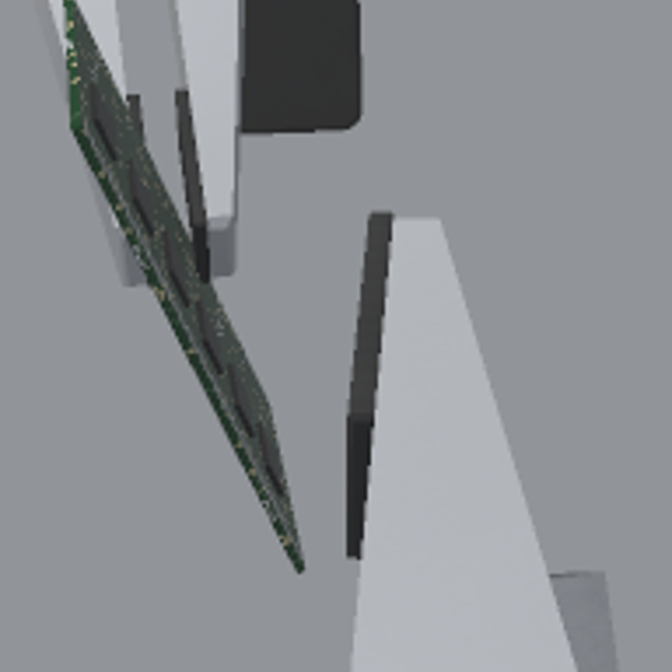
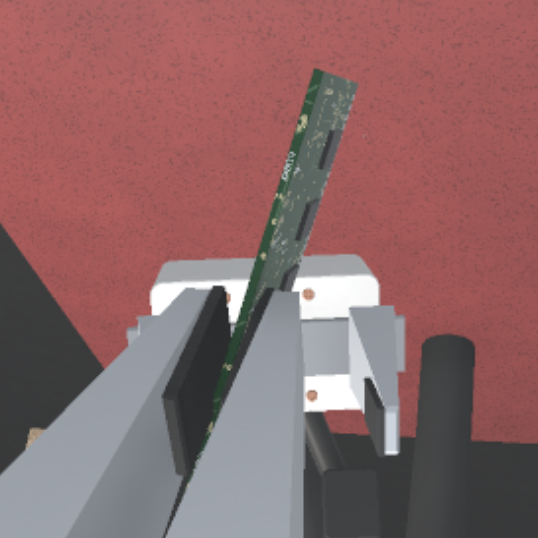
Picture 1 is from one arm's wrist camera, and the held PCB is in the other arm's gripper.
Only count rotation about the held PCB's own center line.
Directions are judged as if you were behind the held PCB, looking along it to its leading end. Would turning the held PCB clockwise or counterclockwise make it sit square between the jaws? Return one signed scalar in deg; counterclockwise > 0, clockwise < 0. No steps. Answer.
+18
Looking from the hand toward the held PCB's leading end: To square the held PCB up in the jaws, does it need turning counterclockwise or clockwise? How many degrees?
Counterclockwise, 18°
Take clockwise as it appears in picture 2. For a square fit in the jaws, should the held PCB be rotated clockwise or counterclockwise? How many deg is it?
Counterclockwise, 18°
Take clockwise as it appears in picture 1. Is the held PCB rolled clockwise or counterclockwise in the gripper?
Counterclockwise
